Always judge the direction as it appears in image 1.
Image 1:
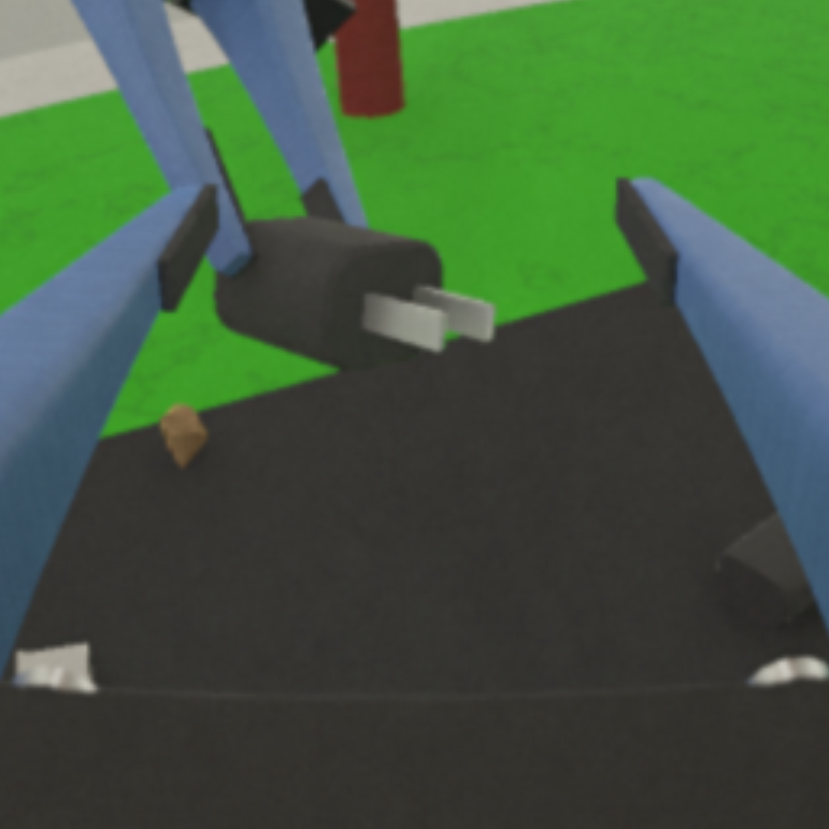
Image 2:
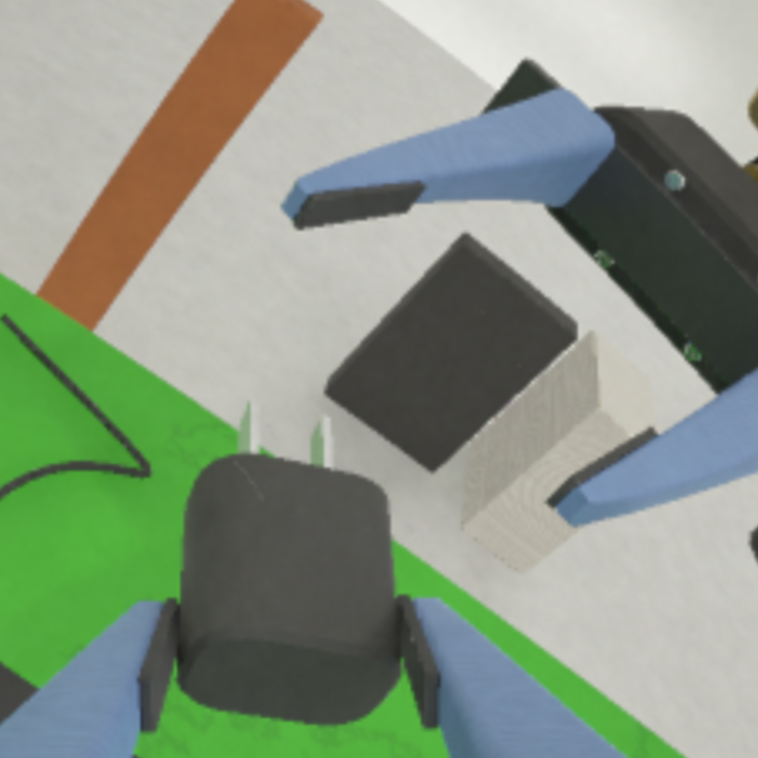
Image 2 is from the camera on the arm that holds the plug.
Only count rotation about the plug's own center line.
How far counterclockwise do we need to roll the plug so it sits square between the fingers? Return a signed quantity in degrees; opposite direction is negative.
-19
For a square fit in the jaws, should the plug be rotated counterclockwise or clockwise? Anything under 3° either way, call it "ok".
clockwise
